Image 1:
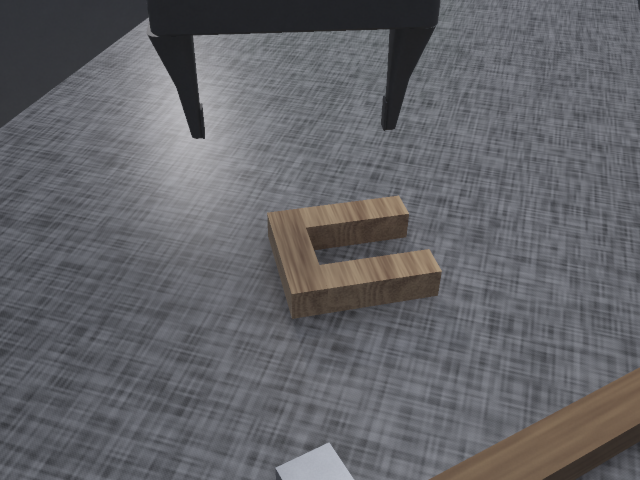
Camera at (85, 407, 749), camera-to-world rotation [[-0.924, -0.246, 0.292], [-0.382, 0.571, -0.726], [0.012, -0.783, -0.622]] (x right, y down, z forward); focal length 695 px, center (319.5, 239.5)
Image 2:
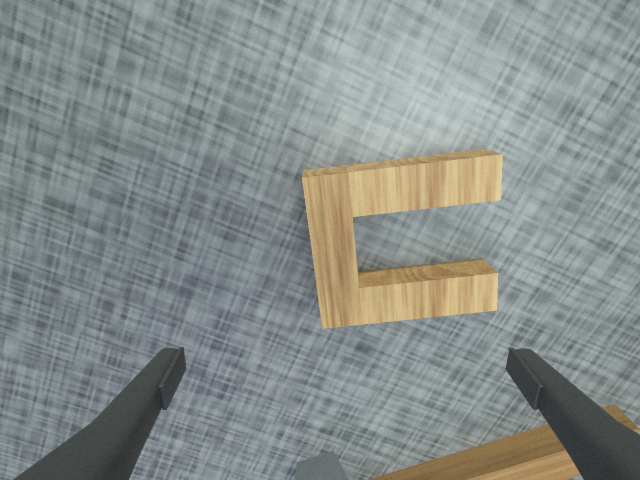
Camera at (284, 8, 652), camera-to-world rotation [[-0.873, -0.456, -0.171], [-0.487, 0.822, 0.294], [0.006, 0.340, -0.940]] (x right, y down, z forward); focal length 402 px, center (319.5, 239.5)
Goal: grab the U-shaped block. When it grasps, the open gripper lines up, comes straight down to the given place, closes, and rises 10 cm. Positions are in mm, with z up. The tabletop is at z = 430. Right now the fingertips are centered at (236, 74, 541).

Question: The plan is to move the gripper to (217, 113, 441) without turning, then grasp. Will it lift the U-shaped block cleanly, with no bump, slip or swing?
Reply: No.

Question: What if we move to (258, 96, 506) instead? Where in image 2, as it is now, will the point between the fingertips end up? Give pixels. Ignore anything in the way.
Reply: (271, 322)

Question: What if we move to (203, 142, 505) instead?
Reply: (330, 444)
